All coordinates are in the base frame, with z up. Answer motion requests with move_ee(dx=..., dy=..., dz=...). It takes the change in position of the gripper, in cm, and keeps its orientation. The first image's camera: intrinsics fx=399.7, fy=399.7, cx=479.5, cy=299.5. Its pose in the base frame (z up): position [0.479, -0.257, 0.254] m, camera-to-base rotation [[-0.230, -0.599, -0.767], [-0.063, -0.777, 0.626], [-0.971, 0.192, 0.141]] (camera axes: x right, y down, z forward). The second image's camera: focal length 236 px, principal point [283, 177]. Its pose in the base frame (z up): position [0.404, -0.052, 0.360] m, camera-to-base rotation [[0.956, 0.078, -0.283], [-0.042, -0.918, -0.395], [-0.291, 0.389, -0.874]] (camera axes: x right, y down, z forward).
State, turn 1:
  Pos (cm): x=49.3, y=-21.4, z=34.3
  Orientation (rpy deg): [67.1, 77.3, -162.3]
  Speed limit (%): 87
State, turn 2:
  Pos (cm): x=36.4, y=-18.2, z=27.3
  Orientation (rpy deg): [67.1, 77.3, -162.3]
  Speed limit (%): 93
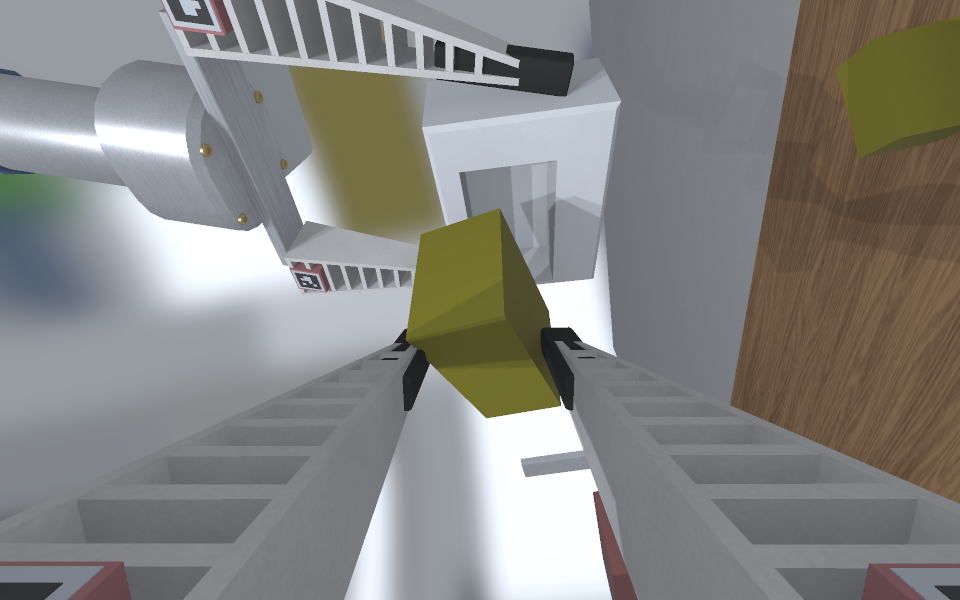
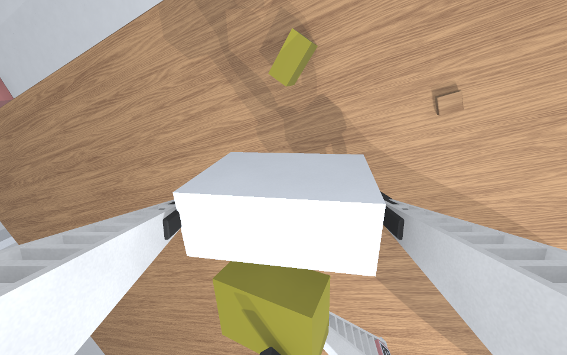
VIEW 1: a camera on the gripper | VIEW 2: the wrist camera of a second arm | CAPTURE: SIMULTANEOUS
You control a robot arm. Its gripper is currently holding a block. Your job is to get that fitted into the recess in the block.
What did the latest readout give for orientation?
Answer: [67.1, 77.3, -162.3]
